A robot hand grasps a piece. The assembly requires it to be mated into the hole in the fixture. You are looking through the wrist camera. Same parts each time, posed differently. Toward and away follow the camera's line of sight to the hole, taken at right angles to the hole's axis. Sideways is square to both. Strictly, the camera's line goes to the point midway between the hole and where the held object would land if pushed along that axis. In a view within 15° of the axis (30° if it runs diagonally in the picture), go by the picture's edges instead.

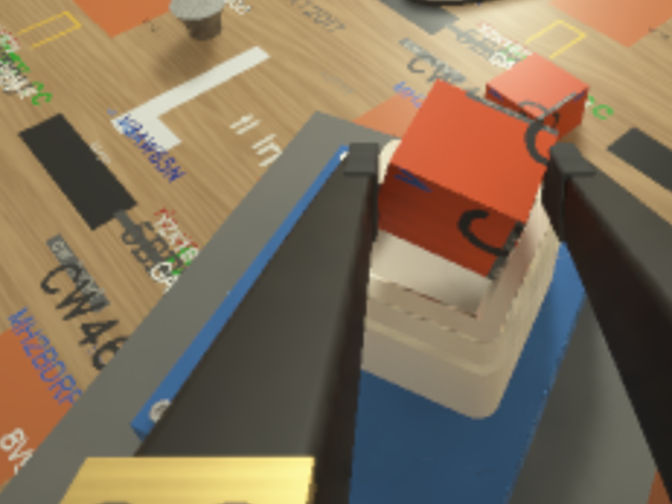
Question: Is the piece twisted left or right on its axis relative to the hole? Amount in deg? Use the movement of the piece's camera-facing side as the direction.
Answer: Right, 5°
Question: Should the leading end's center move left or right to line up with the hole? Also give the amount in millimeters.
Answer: Left, 3.3 mm
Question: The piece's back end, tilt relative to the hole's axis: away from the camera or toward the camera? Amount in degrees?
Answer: 0°
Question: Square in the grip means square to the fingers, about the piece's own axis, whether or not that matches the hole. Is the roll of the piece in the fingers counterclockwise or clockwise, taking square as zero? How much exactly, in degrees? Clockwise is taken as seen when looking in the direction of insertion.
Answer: Clockwise, 21°
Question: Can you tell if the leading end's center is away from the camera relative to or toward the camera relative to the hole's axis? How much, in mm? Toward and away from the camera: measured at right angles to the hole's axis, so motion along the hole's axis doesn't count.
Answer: Away, 1.8 mm
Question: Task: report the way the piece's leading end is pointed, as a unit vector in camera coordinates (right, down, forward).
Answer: [-0.22, 0.64, 0.73]

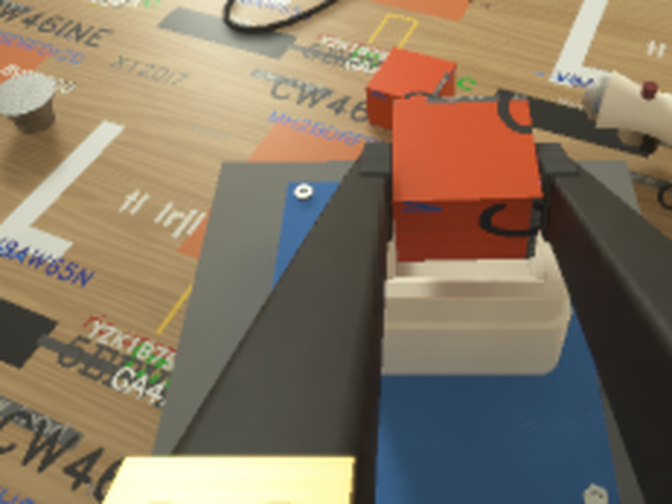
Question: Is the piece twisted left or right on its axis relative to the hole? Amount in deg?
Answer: 0°
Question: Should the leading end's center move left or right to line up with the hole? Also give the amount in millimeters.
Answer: 0.0 mm
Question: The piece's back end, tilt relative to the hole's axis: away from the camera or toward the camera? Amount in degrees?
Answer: Toward, 1°
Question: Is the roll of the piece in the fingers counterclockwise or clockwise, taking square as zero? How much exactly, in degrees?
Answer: 0°
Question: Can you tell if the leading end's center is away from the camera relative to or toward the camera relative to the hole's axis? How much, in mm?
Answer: Toward, 5.8 mm
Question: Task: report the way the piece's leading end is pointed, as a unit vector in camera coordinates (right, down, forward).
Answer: [0.05, 0.66, 0.75]

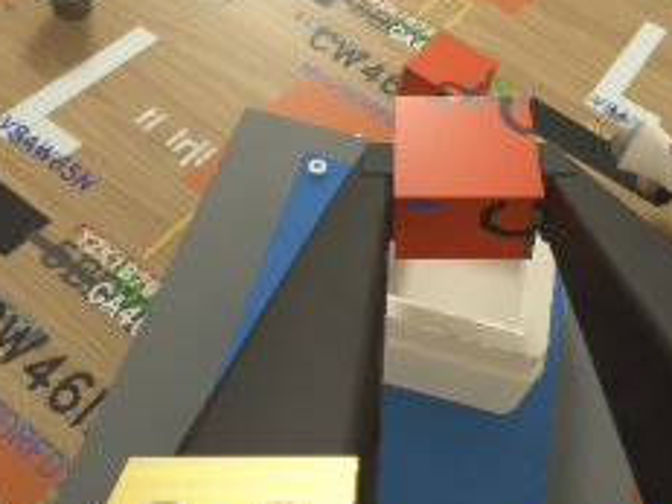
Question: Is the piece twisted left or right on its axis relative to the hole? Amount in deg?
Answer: Right, 12°
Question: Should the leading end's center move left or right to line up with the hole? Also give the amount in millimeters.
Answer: Right, 4.4 mm
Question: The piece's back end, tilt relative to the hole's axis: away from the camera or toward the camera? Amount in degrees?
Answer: Away, 3°
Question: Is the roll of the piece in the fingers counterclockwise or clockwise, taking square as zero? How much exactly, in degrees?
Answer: 0°
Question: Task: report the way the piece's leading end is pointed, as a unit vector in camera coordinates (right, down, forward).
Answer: [0.00, 0.68, 0.73]

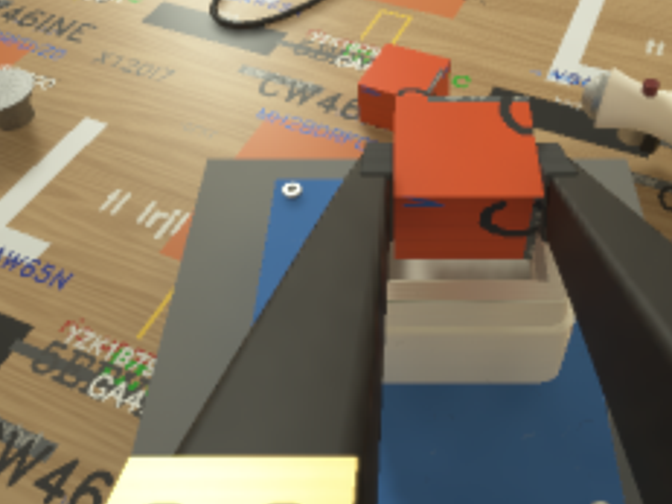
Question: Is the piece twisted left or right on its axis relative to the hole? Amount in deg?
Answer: 0°
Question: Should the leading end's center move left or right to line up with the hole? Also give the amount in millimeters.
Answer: 0.0 mm
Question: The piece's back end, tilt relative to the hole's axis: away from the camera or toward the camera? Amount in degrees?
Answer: 0°
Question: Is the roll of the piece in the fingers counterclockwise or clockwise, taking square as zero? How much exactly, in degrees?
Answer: 0°
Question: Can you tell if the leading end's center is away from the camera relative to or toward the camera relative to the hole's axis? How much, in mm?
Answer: 0.0 mm
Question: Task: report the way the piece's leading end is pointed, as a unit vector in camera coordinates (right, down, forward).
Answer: [0.00, 0.68, 0.73]

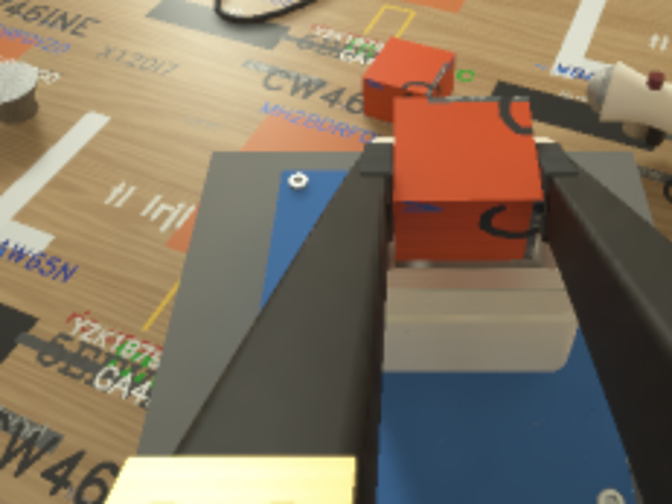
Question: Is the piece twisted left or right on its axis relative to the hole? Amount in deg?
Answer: 0°
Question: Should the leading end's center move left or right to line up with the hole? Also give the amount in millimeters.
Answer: Right, 1.5 mm
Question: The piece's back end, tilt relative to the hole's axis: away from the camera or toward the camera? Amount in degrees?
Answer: Toward, 2°
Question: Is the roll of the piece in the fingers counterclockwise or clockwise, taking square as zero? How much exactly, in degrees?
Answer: 0°
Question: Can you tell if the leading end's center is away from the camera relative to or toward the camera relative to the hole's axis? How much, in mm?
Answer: Toward, 1.6 mm
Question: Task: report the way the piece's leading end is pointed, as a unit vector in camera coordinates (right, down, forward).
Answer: [0.02, 0.65, 0.76]

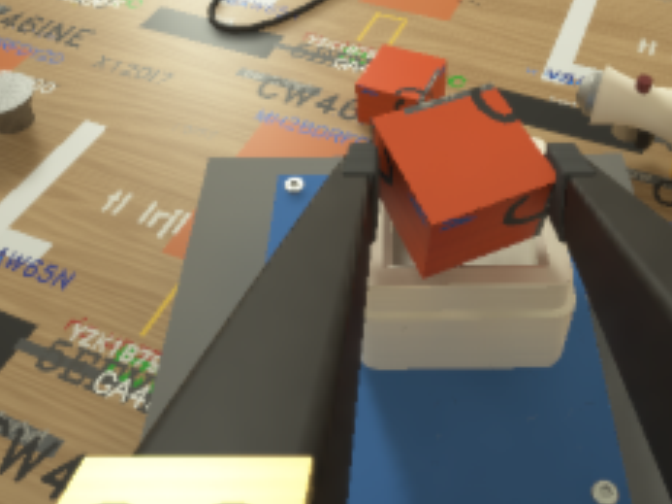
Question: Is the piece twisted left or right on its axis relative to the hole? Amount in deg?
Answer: Right, 24°
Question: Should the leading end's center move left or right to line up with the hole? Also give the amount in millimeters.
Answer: Right, 1.9 mm
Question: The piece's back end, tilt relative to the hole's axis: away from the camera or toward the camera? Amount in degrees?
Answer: Toward, 6°
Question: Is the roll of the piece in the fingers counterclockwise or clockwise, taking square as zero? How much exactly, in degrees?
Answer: Counterclockwise, 25°
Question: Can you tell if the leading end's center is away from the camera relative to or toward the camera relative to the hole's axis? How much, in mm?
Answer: Toward, 3.8 mm
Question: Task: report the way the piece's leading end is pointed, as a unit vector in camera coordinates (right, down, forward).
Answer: [-0.07, 0.61, 0.79]

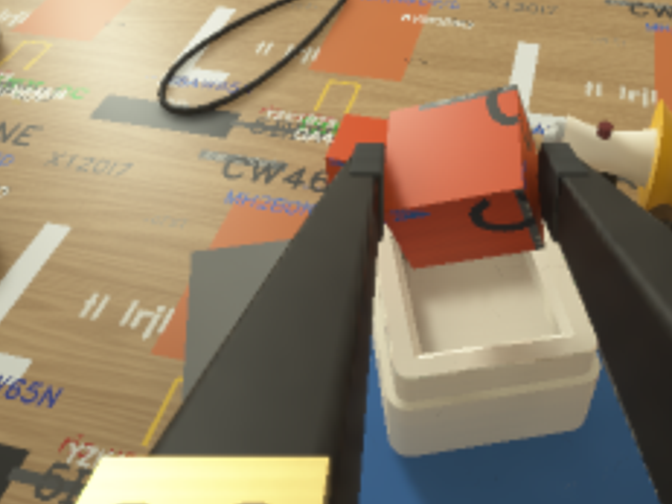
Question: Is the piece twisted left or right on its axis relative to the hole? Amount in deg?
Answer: Left, 13°
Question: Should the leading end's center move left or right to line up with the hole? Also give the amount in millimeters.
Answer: Right, 1.4 mm
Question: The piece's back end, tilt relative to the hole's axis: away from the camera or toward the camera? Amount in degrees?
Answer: Toward, 7°
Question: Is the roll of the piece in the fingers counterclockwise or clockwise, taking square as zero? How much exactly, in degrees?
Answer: Clockwise, 3°
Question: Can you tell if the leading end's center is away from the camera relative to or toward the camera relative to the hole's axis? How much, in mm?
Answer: Away, 5.5 mm
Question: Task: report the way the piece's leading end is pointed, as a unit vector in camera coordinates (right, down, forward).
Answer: [0.33, 0.63, 0.70]

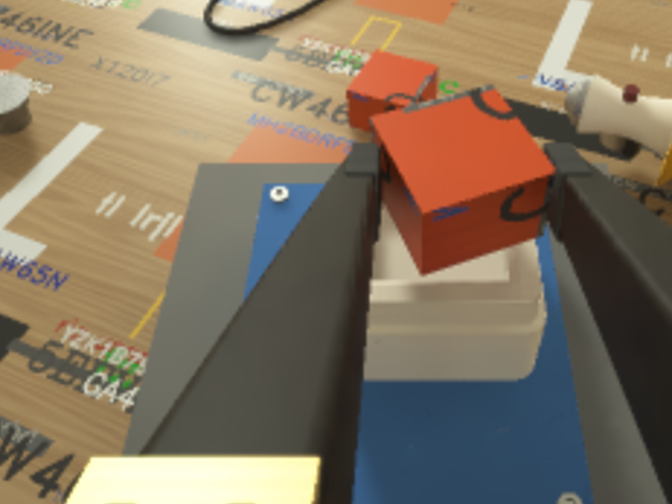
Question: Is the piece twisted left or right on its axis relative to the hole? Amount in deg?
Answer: Right, 22°
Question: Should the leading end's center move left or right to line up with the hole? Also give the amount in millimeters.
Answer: Left, 4.3 mm
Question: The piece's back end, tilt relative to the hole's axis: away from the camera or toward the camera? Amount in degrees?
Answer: 0°
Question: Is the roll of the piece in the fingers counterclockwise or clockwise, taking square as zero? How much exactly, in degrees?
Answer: Counterclockwise, 22°
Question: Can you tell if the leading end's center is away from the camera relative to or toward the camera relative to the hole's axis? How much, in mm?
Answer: Toward, 3.7 mm
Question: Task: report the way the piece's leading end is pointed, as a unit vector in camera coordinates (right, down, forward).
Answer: [0.00, 0.68, 0.73]
